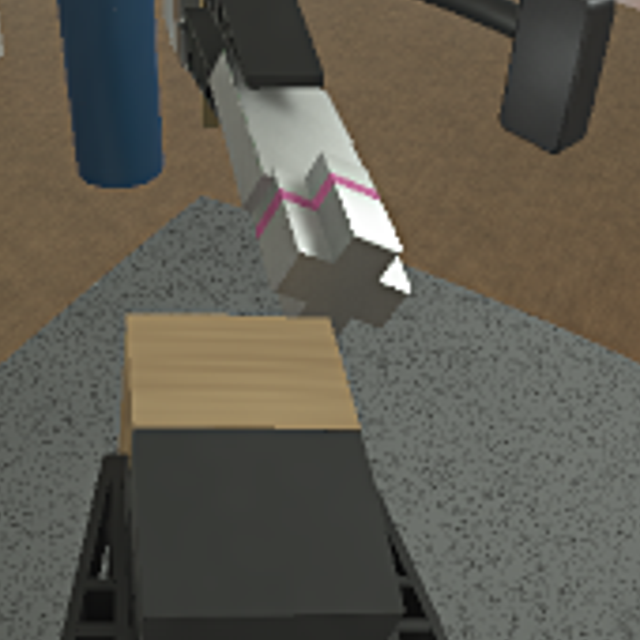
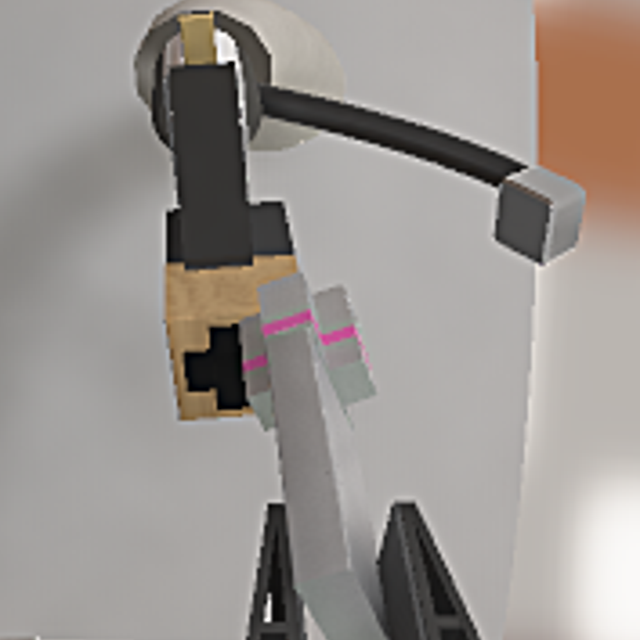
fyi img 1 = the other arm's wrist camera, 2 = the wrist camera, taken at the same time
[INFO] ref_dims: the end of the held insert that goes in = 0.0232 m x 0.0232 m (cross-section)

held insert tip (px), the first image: x=343, y=291
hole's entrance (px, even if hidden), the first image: x=217, y=386
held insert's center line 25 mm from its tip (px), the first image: x=315, y=209
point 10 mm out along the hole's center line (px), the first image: x=211, y=345
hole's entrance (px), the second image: x=239, y=368
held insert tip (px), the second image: x=298, y=317
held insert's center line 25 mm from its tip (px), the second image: x=312, y=393
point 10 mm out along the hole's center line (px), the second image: x=242, y=395
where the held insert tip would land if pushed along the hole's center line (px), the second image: x=293, y=290
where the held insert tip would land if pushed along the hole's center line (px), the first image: x=356, y=332
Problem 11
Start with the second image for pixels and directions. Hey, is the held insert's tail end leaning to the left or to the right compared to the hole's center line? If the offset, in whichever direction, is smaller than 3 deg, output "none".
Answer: none
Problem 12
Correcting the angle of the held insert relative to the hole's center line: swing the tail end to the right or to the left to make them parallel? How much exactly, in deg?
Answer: 0 deg
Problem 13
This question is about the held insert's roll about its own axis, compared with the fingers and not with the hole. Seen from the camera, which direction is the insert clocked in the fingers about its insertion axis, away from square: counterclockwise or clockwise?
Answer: counterclockwise
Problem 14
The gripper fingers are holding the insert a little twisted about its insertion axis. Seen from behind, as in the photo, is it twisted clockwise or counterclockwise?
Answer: Counterclockwise
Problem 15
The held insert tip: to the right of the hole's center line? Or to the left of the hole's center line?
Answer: right
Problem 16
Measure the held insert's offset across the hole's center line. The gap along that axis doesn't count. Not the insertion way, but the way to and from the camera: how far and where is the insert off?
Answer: 20.4 mm too close to the camera
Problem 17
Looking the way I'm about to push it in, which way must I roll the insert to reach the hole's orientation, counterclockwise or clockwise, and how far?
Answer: Clockwise, 19°.
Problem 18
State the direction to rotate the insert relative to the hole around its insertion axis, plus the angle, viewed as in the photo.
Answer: clockwise, 19°
